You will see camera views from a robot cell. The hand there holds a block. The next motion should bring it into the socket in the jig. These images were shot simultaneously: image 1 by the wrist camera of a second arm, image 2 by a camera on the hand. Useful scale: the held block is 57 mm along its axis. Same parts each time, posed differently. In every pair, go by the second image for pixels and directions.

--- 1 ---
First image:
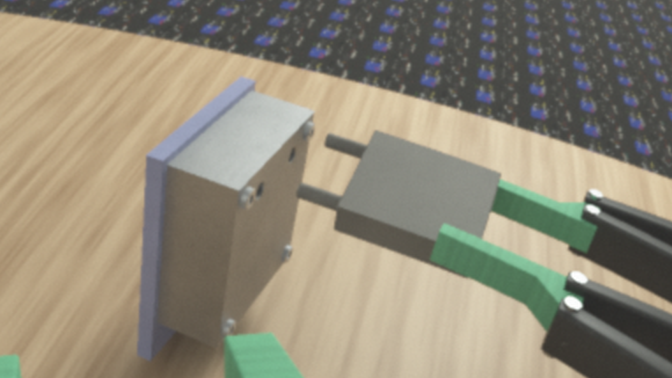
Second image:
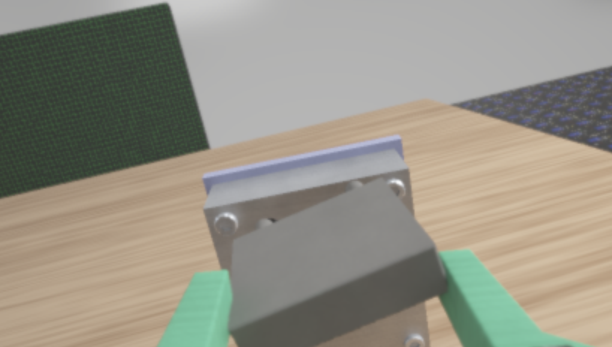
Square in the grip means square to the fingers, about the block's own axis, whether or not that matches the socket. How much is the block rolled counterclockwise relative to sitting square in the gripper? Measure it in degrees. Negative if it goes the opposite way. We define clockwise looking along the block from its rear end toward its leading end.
17
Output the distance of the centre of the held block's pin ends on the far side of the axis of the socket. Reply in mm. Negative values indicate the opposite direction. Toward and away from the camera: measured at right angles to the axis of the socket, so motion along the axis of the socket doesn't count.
-7.7
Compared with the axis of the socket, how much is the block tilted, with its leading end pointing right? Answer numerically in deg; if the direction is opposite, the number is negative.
-4
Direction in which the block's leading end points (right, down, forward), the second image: [-0.13, -0.43, 0.90]

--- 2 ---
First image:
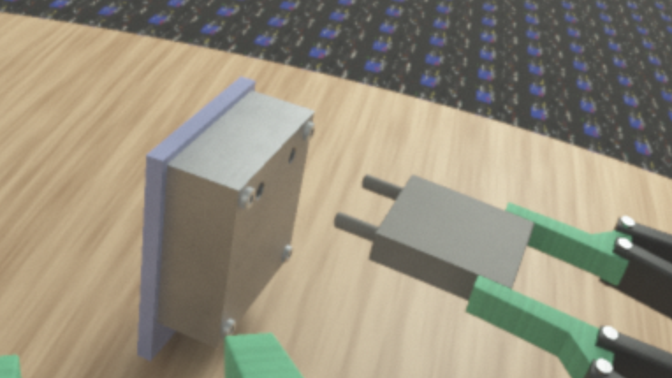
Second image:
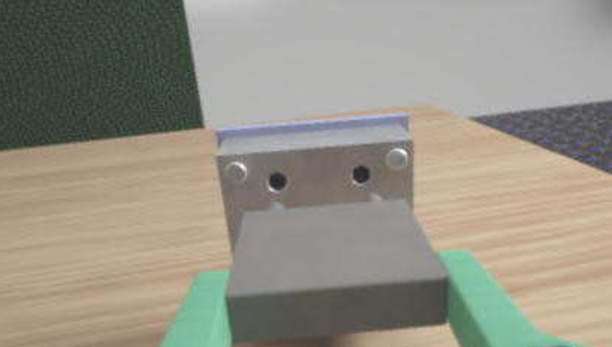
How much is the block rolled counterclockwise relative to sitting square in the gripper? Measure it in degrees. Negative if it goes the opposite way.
0
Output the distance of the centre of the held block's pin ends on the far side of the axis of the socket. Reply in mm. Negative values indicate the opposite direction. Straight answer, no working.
0.1
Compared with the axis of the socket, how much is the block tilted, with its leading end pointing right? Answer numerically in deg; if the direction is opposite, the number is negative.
0
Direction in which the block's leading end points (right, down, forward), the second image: [-0.05, -0.44, 0.90]

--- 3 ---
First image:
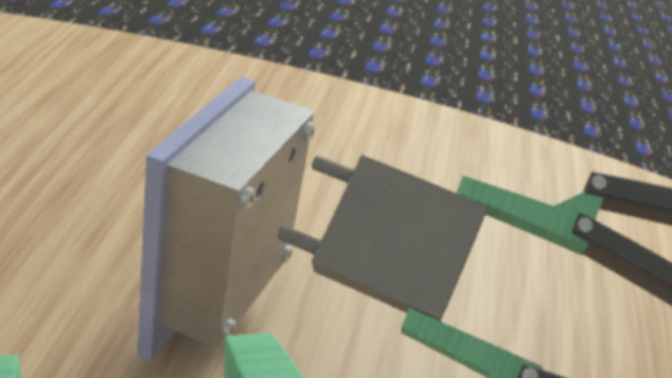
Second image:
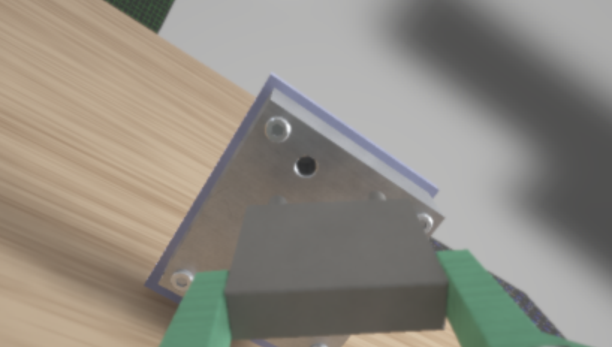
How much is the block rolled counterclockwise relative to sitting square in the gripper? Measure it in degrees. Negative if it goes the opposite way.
-2
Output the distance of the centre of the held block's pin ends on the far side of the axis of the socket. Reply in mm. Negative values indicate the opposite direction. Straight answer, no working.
-1.6
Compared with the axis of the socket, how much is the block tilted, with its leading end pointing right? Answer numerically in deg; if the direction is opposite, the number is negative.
1
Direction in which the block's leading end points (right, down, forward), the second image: [-0.04, -0.46, 0.89]

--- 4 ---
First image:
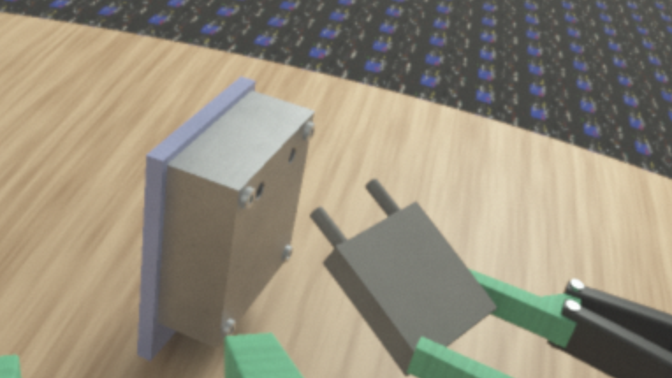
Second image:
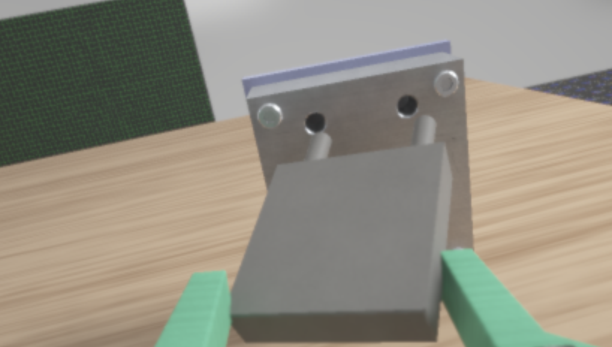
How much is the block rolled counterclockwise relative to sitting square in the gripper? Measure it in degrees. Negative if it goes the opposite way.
17
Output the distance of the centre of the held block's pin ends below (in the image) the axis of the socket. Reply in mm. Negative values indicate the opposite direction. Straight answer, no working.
-0.2
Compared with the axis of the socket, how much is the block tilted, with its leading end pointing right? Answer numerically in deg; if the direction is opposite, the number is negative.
14
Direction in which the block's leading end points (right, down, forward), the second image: [0.19, -0.79, 0.58]

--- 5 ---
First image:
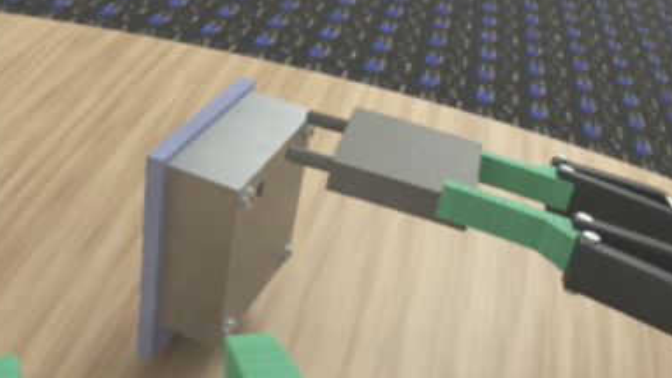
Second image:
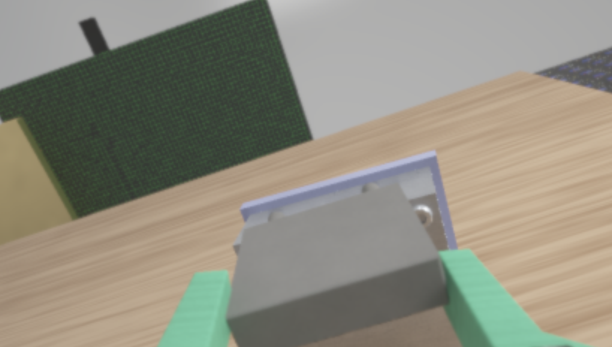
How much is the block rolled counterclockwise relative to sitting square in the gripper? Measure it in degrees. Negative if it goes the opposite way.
13
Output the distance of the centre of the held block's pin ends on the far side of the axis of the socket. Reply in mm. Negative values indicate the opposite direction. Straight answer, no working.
-14.2
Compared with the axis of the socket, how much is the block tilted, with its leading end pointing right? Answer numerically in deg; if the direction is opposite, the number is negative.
-8
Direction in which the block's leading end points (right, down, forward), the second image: [-0.06, -0.44, 0.90]

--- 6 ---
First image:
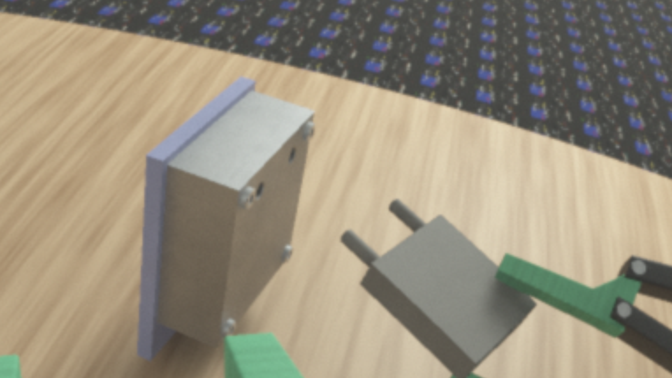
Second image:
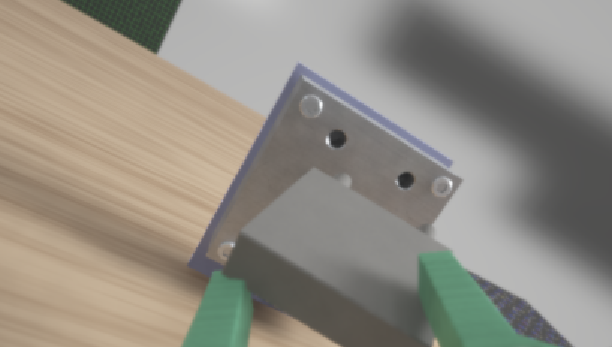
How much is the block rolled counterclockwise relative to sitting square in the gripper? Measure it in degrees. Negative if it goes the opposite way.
-31
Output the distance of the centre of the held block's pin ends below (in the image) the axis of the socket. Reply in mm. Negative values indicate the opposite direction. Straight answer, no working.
5.3
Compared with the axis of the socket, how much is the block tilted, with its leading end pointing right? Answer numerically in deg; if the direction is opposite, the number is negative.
21
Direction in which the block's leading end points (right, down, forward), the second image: [0.28, -0.43, 0.86]
